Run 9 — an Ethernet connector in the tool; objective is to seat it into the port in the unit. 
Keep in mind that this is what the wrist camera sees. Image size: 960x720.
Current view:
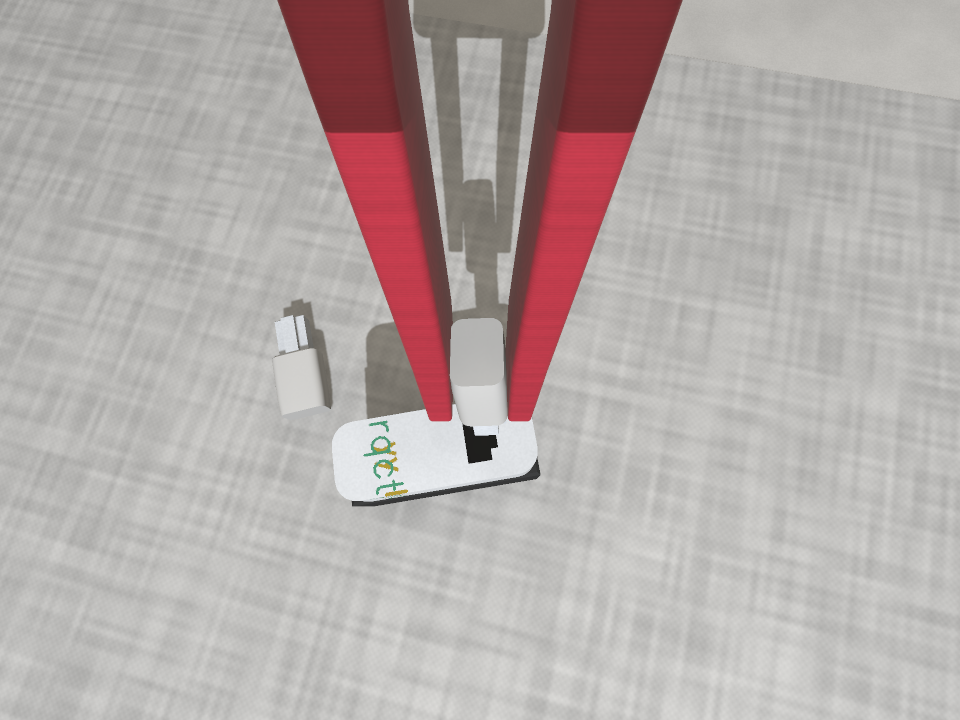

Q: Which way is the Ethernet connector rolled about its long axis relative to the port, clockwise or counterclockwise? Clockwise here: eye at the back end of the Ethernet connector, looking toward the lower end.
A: clockwise
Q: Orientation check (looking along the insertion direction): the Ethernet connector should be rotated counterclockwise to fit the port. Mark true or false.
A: True
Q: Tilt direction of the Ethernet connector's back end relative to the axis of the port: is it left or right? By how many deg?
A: 1 degree left
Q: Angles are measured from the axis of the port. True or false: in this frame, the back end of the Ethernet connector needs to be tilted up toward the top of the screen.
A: False
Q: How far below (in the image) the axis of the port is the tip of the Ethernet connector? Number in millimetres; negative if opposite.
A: -6.0
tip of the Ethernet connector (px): [486, 416]
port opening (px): [477, 441]
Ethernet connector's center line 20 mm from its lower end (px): [482, 386]
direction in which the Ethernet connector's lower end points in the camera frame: [0.07, 0.46, 0.88]
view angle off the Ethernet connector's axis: 22 degrees
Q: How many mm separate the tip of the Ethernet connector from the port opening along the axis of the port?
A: Hard to tell from nearly end-on: about 5 to 23 mm. A side view would settle it.
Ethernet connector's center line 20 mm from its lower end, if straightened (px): [483, 403]
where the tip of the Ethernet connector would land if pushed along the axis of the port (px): [488, 420]
